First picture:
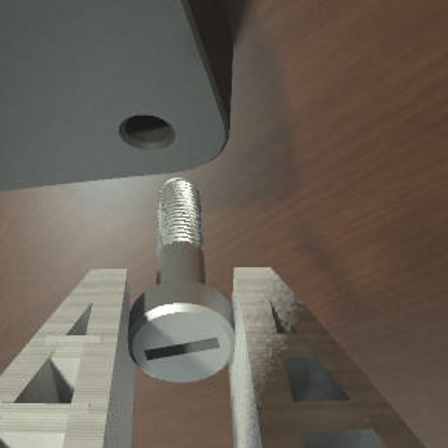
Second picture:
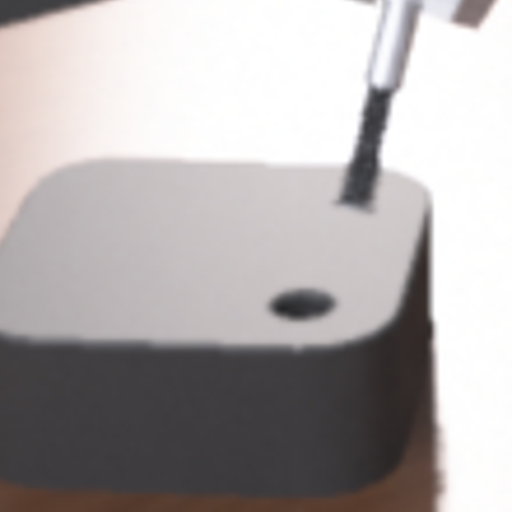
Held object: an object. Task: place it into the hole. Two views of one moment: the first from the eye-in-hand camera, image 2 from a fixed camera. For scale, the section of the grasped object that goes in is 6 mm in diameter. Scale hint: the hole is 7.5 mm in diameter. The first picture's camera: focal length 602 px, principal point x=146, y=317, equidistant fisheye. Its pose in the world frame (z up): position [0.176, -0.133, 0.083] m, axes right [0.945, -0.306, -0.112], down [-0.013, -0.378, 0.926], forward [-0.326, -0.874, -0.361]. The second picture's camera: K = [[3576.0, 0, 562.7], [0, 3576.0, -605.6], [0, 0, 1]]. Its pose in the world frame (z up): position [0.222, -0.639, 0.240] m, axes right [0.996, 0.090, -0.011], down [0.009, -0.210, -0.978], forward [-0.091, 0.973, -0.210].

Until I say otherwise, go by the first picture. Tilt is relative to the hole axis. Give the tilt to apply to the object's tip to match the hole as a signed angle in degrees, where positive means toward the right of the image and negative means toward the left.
+2°

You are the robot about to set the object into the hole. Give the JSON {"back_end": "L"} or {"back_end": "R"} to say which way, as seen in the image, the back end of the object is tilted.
{"back_end": "R"}

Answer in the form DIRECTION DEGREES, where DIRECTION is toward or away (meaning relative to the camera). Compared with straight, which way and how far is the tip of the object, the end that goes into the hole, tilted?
away 28

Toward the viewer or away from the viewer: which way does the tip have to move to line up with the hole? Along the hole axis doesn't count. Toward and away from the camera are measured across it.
away

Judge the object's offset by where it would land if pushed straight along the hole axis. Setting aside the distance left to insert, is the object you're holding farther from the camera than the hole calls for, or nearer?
Nearer

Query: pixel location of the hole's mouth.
x=146, y=133

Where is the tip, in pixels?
x=179, y=194

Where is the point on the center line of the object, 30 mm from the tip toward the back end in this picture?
x=181, y=334

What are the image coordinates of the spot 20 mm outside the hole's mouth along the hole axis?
x=131, y=239

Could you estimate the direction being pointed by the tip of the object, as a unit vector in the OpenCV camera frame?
[0.04, -0.66, 0.75]

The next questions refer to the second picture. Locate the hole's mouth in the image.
x=302, y=304

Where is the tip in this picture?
x=353, y=209

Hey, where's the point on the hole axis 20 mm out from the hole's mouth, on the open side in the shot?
x=298, y=164

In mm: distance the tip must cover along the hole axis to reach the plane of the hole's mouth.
13.3 mm

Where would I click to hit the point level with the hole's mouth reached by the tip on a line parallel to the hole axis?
x=355, y=302

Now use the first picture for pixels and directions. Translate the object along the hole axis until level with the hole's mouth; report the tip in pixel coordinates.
x=186, y=124
